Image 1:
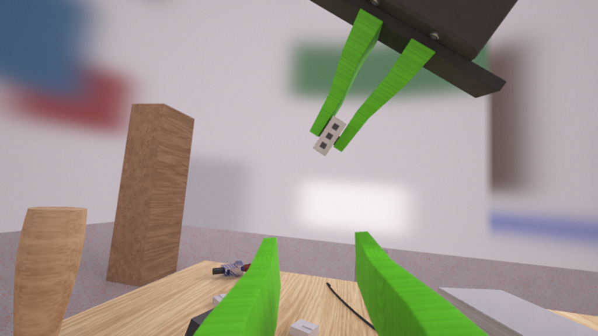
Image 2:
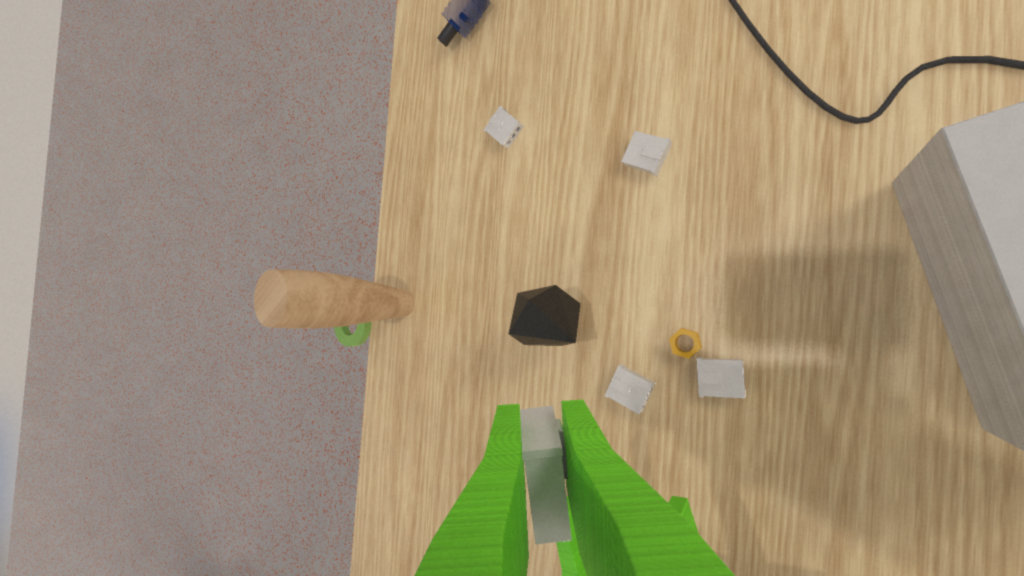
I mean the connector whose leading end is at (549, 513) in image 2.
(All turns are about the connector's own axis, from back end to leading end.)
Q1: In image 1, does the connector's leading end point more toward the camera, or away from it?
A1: toward
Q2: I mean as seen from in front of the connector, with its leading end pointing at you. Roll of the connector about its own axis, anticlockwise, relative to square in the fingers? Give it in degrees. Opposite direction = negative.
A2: 0
